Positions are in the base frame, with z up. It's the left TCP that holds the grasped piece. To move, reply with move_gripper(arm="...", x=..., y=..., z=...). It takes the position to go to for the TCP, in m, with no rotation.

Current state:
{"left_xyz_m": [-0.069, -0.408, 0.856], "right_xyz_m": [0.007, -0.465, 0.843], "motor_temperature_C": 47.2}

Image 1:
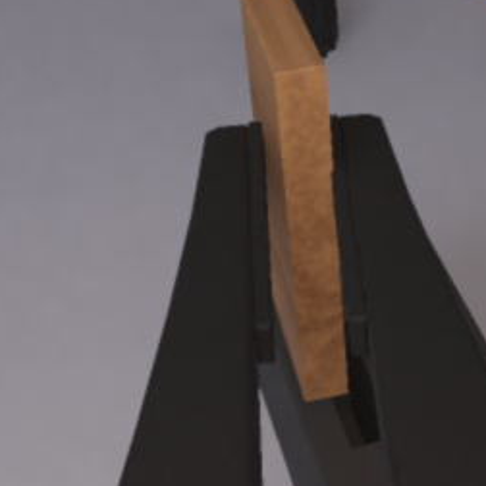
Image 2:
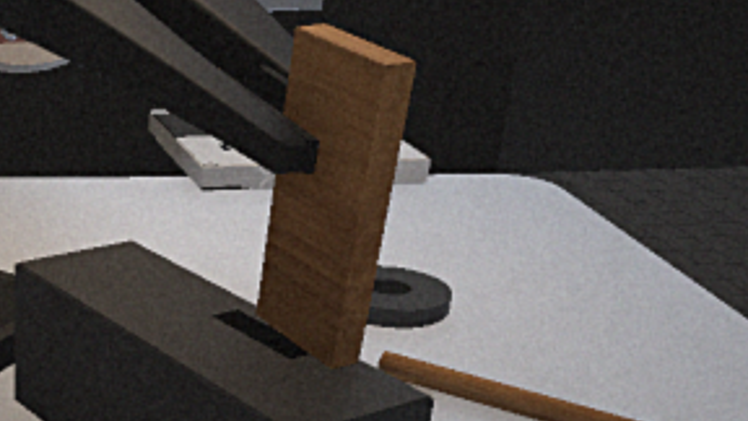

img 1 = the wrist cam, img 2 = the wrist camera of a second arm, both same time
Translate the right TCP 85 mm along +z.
move_gripper(arm="right", x=0.007, y=-0.465, z=0.928)
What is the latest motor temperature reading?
47.2 C
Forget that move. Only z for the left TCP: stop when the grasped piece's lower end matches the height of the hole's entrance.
move_gripper(arm="left", x=-0.069, y=-0.408, z=0.855)
